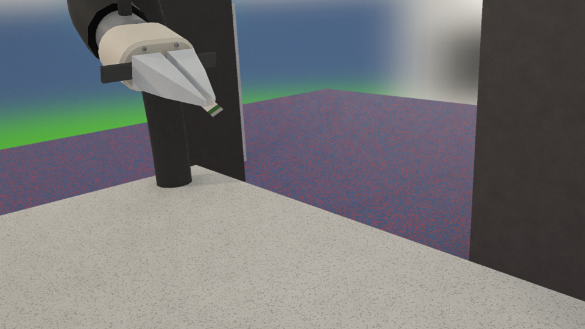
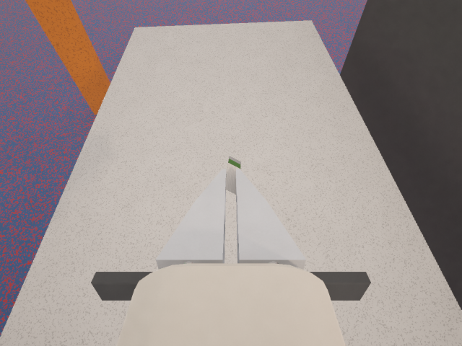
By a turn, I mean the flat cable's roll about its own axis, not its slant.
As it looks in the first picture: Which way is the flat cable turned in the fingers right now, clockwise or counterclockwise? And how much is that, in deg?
30° counterclockwise
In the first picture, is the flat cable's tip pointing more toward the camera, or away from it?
Toward
